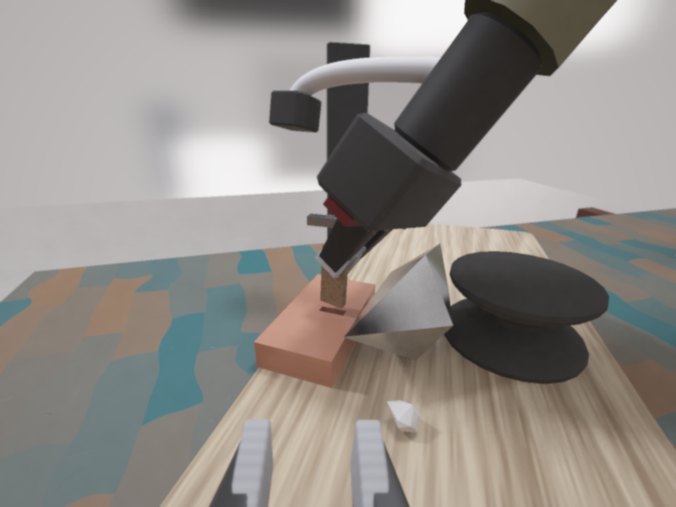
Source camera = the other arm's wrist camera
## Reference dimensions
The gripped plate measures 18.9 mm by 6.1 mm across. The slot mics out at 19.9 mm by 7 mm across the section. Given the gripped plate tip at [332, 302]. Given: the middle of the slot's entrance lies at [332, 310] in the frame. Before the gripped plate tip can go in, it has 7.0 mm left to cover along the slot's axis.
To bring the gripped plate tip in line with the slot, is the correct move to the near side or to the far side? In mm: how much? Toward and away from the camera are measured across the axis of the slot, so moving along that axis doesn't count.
near side, 0.1 mm

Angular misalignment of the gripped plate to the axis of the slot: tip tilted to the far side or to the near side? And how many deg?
far side, 0.6 degrees

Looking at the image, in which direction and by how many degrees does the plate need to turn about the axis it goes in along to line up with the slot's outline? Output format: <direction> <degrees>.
counterclockwise 10.1

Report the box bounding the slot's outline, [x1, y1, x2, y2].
[318, 306, 346, 315]

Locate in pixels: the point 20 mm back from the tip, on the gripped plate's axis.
[334, 279]

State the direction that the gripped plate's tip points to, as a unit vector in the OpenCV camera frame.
[-0.05, 0.91, 0.40]

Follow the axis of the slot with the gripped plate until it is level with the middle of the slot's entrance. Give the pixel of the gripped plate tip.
[332, 310]
